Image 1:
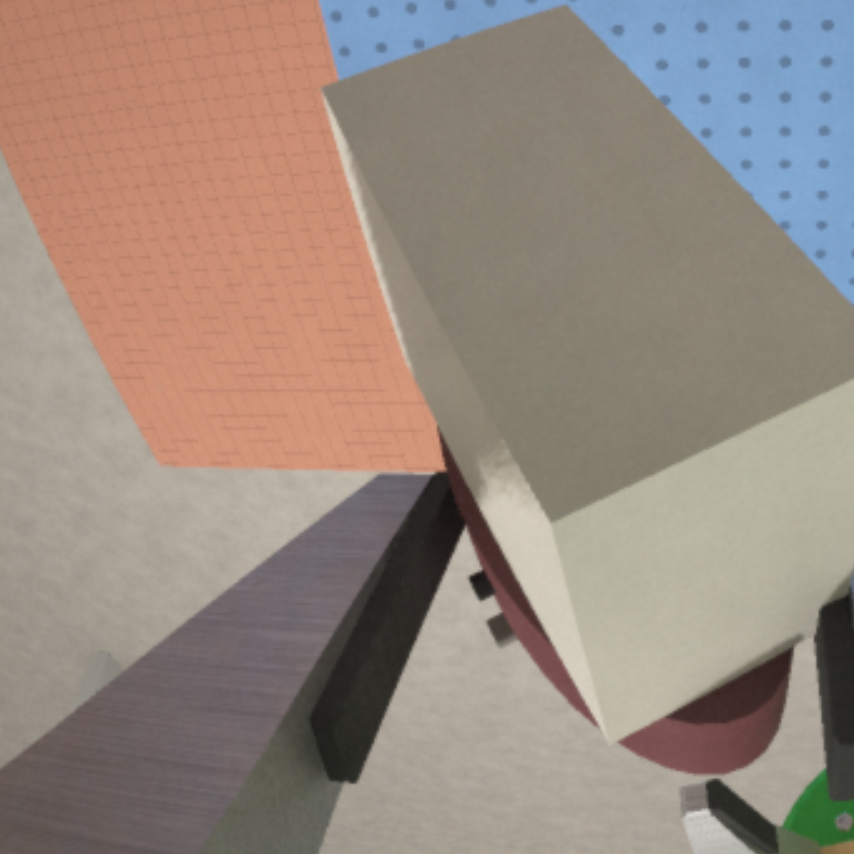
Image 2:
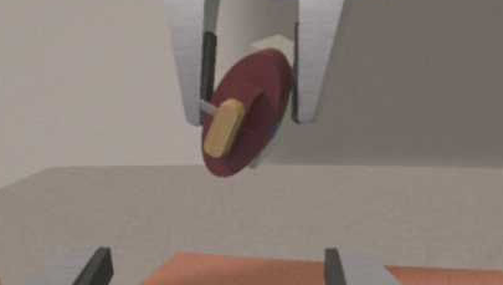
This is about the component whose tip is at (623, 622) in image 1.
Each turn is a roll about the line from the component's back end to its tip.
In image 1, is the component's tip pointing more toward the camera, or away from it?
away
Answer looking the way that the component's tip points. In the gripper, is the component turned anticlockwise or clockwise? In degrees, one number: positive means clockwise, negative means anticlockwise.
-31
